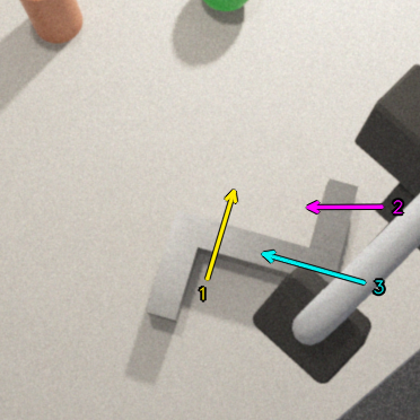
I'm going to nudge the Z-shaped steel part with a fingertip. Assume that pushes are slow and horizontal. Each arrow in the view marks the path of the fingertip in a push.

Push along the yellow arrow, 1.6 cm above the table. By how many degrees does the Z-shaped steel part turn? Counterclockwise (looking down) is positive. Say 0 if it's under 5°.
-38
